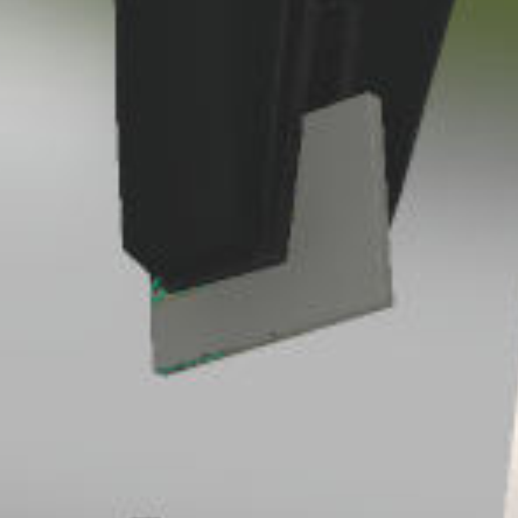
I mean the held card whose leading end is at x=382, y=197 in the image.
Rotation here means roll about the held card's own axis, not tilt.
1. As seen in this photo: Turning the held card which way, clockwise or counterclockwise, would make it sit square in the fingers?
clockwise

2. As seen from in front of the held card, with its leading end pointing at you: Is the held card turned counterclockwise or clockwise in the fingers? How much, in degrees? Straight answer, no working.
11 deg counterclockwise
